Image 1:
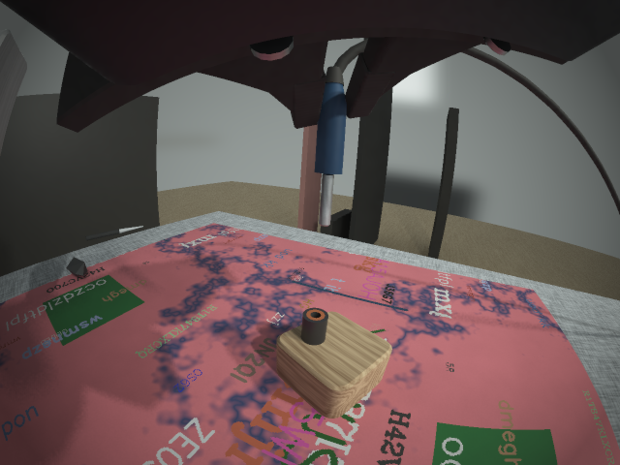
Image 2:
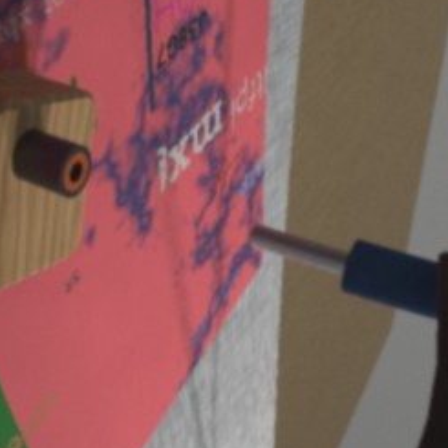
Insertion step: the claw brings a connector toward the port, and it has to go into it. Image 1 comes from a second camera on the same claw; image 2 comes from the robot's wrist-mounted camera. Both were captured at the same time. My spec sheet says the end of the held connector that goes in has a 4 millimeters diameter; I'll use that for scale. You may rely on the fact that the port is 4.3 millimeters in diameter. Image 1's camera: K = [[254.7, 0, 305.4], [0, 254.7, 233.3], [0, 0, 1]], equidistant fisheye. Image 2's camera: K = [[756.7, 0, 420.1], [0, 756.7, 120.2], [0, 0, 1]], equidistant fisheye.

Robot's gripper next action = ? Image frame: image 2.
It's lined up and straight, so slide it straight in.
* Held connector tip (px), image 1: (324, 225)
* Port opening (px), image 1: (315, 314)
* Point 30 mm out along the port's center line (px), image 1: (322, 245)
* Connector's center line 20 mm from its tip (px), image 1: (328, 167)
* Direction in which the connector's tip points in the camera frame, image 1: [-0.06, 0.95, 0.30]
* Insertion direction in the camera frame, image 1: [-0.06, 0.95, 0.30]
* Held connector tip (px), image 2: (251, 233)
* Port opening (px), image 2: (76, 172)
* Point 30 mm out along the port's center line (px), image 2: (213, 220)
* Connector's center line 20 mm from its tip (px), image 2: (362, 268)
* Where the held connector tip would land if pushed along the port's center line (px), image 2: (75, 172)
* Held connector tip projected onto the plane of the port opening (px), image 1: (315, 315)
